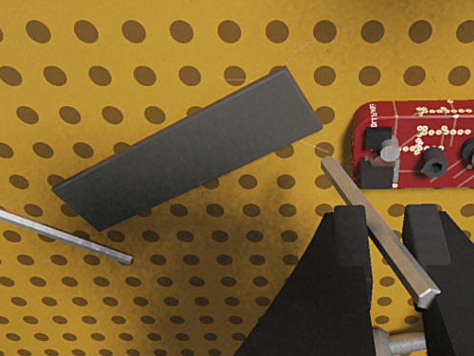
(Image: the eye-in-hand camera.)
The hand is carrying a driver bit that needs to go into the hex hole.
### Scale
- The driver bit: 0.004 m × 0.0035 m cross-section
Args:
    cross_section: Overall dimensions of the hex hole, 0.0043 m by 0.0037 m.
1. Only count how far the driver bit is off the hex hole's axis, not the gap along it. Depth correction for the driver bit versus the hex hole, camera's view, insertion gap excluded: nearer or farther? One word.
farther
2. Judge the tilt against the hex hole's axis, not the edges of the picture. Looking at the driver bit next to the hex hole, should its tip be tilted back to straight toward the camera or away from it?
Its tip should be tilted back toward the camera.
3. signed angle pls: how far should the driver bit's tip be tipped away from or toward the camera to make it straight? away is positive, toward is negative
-9°
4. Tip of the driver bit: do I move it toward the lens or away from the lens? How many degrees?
Toward the lens, 9°
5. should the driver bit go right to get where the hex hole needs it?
yes
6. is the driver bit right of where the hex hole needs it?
no
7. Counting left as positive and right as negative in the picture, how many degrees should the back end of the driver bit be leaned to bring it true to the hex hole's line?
18°
